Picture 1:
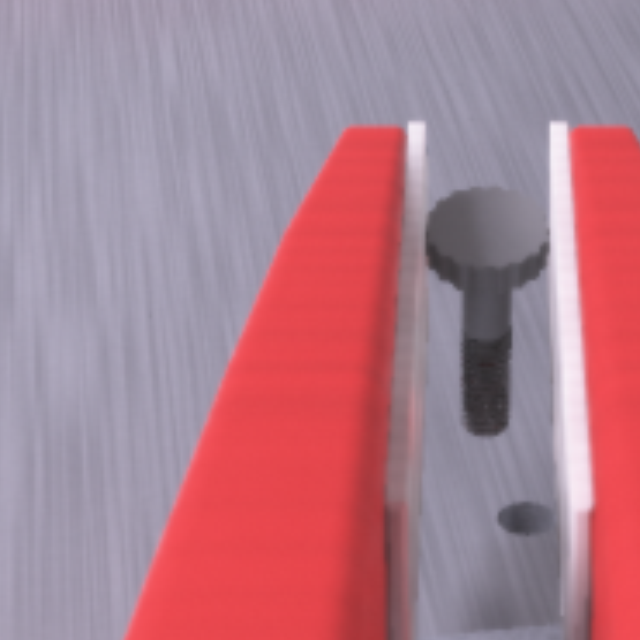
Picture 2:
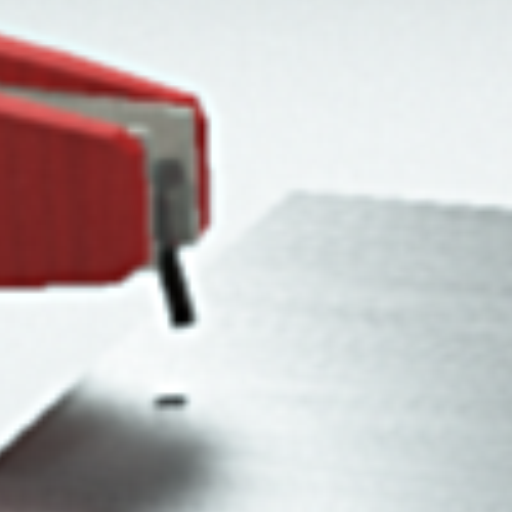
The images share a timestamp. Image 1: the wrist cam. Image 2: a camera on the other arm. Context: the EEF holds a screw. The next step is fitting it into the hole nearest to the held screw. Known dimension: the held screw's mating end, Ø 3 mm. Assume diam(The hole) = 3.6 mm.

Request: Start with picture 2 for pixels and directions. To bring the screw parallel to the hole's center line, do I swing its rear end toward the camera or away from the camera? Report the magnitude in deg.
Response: toward, 7°
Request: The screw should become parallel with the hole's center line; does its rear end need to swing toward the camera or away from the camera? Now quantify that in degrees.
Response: toward, 7°
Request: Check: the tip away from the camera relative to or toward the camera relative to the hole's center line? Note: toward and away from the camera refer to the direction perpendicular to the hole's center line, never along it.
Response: away
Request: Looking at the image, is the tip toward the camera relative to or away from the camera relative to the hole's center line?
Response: away
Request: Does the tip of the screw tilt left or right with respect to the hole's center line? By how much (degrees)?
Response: right, 12°
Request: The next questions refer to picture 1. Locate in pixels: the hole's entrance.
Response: (526, 518)
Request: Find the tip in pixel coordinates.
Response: (485, 421)
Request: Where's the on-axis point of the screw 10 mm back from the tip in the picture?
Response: (486, 298)
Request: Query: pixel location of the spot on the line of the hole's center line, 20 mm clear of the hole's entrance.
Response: (528, 228)
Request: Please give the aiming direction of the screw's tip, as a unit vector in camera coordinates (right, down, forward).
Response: [0.01, 0.79, 0.61]
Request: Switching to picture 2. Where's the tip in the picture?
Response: (184, 326)
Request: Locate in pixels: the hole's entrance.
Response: (171, 400)
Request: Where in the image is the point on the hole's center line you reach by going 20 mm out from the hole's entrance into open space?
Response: (163, 200)
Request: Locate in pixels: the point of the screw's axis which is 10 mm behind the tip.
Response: (158, 226)
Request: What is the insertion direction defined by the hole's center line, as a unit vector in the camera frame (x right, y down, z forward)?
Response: [0.03, 0.94, 0.33]
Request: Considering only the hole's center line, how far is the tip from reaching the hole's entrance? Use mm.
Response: 7 mm
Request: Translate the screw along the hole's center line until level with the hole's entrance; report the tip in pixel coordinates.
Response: (187, 392)
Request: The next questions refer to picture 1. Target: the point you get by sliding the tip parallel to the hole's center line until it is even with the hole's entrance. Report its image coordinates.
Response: (485, 515)
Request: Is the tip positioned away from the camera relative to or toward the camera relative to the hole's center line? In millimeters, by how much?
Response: 0 mm
